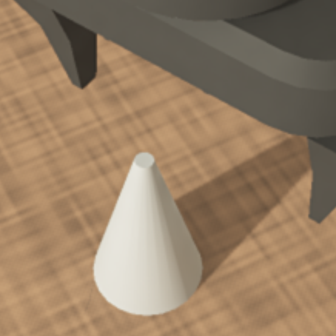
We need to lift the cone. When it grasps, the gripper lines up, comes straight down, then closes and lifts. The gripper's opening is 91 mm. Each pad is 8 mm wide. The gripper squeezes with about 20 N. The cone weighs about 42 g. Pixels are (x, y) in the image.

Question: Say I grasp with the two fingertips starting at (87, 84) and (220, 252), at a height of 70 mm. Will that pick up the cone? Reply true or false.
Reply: true
